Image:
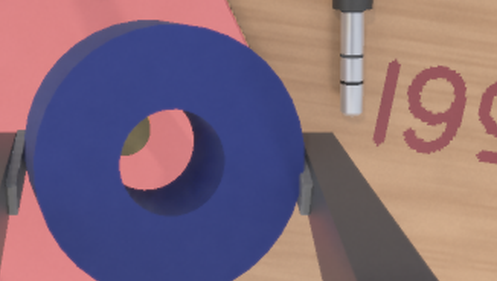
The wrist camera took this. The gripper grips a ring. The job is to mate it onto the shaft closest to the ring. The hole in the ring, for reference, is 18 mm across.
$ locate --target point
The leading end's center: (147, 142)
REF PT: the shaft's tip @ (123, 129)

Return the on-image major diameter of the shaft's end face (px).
53 px
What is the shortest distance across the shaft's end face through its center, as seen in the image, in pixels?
53 px
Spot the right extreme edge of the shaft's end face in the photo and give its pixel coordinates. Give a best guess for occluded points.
(150, 129)
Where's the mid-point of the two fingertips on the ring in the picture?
(157, 143)
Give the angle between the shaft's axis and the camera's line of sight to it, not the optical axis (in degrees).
9°
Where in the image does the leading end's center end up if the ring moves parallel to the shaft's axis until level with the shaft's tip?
(147, 137)
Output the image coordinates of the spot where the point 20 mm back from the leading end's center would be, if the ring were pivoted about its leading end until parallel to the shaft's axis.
(148, 163)
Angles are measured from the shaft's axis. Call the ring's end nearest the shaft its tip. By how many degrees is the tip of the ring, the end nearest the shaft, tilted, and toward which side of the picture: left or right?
11° to the left
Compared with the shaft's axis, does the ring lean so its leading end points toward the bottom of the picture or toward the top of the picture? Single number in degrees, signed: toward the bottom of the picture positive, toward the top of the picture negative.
1
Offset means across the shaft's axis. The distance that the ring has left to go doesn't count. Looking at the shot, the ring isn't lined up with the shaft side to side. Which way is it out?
Right
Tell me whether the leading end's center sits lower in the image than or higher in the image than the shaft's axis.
lower
